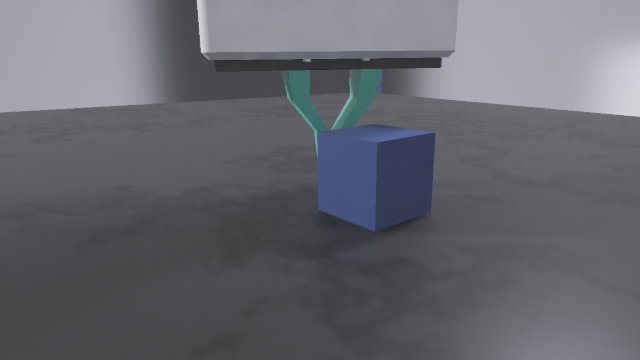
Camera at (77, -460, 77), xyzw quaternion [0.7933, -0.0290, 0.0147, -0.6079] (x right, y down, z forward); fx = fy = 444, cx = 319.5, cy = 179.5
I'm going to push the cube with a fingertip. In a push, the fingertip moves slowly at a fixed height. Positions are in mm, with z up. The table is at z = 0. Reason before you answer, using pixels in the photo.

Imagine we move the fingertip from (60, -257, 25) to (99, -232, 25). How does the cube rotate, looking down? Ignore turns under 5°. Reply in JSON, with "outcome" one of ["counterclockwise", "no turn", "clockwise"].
Center of mass: (374, 172)
Path: (257, 176) to (336, 162)
Looking along the push, its line passes 17 mm left of the center of mass.
Pushing on the left turns it clockwise.
Answer: {"outcome": "clockwise"}
